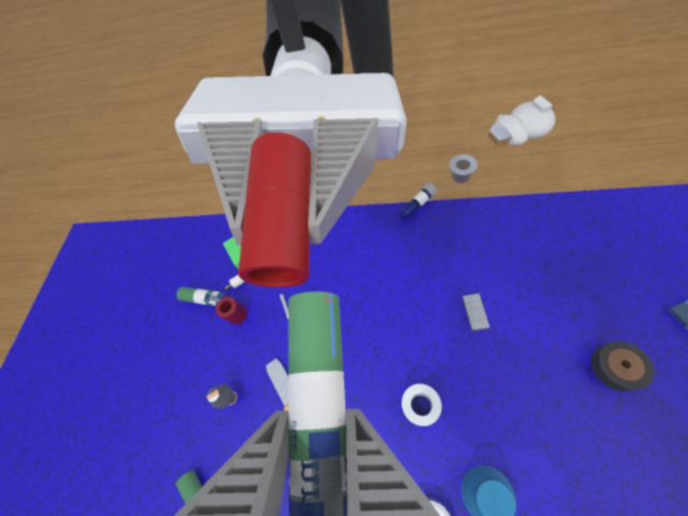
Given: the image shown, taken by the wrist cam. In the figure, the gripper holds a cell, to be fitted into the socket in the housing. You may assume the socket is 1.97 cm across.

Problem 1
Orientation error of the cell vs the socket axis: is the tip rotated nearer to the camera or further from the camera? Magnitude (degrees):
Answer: 0°
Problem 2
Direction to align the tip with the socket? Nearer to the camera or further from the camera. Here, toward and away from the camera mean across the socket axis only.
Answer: further
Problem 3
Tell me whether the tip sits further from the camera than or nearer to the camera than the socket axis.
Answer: nearer
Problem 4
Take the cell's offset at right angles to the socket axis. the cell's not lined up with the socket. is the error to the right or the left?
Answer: to the right
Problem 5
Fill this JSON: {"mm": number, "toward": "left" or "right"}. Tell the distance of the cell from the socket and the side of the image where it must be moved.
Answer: {"mm": 15.1, "toward": "left"}
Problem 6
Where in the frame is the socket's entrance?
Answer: [274, 277]
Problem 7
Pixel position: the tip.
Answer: [313, 298]
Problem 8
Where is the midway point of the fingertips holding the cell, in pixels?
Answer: [318, 422]
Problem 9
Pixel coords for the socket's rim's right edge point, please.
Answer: [299, 278]
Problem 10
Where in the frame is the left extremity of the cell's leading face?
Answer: [288, 298]
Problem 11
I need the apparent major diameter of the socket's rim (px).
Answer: 51
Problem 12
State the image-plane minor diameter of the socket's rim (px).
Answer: 16
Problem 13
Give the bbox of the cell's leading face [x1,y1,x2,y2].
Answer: [288, 290, 338, 304]
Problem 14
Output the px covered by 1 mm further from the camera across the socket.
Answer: 0.8
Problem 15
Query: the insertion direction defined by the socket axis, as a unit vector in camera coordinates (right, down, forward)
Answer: [-0.02, -0.93, 0.37]
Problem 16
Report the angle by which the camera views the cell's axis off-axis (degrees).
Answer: 75
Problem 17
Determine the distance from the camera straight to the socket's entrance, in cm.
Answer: 13.2 cm
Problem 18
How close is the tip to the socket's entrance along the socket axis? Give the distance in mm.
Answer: 9.7 mm
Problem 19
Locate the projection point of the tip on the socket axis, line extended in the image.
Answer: [272, 302]
